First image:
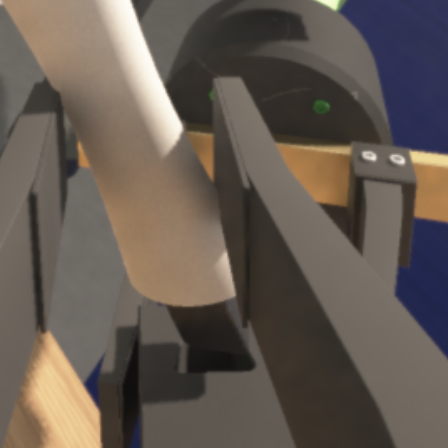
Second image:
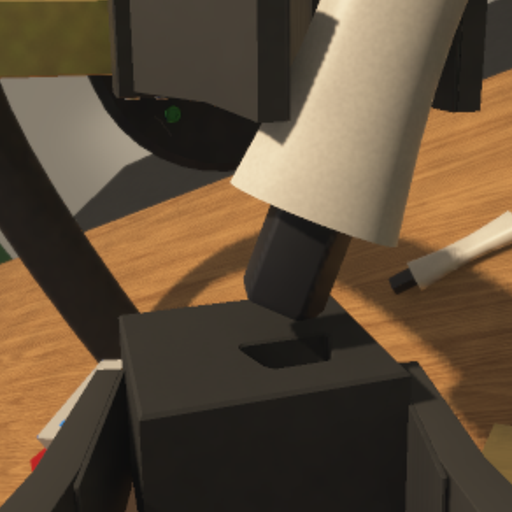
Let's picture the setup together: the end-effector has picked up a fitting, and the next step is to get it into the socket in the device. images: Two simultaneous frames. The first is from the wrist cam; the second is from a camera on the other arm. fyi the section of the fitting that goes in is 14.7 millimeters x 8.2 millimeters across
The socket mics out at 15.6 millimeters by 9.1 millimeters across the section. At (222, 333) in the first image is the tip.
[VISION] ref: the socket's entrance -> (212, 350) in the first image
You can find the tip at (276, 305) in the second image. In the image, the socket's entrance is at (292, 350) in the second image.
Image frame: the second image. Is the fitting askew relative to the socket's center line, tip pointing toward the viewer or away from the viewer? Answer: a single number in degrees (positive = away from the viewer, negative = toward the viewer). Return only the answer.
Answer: -7

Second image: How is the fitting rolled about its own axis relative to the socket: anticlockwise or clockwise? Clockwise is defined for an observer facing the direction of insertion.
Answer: Clockwise

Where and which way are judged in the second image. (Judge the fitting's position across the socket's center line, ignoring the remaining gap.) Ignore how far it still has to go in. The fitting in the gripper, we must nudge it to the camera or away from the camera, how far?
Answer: To the camera, 2.2 mm.

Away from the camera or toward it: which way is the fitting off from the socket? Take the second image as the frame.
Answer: away

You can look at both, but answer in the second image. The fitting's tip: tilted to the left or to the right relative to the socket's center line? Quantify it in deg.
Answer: Left, 21°
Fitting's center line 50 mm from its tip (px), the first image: (123, 121)
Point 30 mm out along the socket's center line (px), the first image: (212, 220)
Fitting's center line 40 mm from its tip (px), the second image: (364, 75)
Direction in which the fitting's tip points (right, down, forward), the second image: [-0.34, 0.93, 0.11]
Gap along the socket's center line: 6.9 mm
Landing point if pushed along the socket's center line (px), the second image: (277, 344)
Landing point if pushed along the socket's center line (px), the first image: (222, 362)
